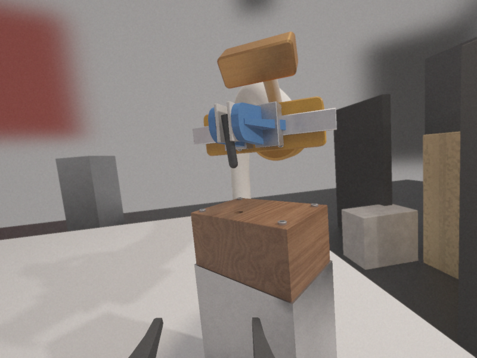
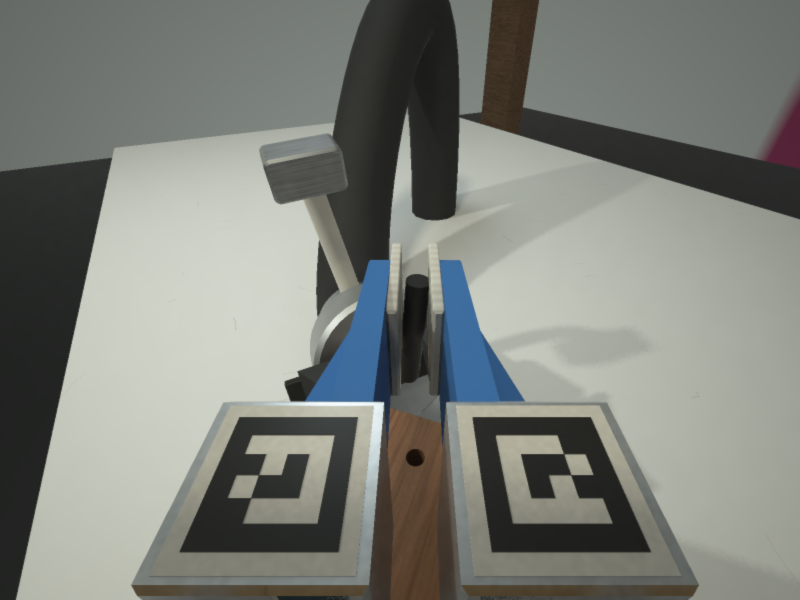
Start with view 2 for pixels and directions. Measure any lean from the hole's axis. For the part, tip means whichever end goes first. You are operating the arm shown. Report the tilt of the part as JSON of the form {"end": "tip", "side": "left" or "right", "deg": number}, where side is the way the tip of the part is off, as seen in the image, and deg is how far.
{"end": "tip", "side": "left", "deg": 5}
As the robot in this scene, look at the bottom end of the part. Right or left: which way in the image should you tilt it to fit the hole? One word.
right
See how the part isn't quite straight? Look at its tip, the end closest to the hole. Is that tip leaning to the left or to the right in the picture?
Left
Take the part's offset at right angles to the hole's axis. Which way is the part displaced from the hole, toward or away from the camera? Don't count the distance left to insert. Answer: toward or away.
away
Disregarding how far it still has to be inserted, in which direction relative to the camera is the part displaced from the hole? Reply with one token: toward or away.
away
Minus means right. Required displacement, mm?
-2 mm
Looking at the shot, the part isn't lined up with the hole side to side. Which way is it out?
Left
